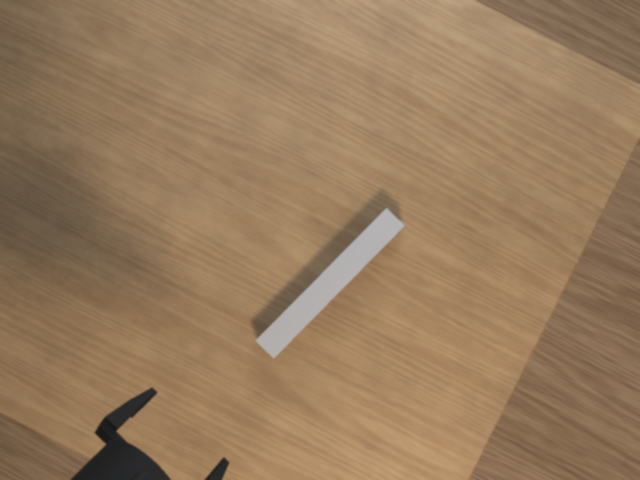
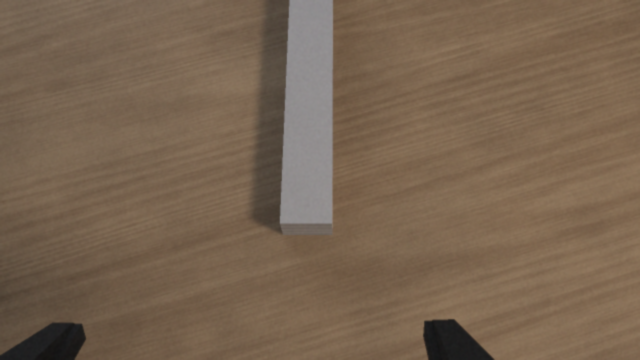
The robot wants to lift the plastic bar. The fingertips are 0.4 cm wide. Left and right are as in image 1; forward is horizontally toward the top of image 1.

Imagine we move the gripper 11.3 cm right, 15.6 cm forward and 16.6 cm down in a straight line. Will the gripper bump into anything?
Yes
